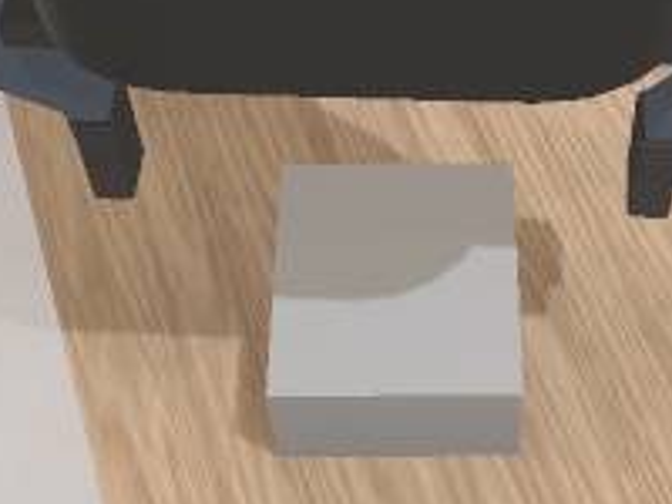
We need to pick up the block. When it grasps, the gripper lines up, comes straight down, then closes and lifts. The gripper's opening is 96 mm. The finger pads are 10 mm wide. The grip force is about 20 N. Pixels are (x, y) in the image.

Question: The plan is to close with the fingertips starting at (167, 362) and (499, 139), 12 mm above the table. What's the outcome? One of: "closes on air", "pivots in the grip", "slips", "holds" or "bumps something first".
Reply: slips
